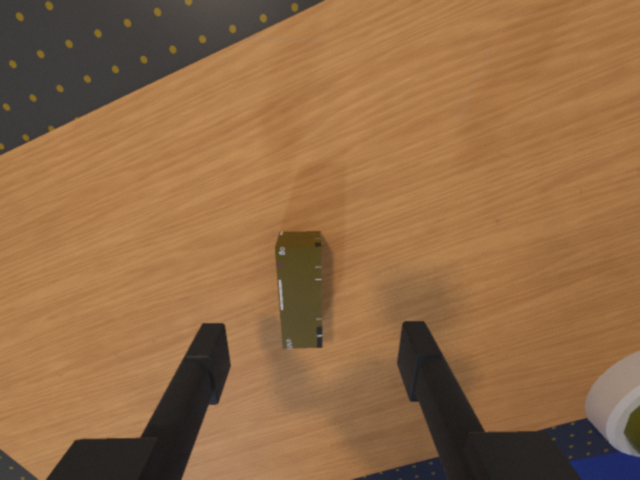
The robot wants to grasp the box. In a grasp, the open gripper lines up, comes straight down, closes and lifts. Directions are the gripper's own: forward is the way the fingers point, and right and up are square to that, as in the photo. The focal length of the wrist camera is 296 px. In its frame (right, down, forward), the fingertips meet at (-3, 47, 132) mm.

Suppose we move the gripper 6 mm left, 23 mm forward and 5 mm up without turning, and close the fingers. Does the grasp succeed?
No
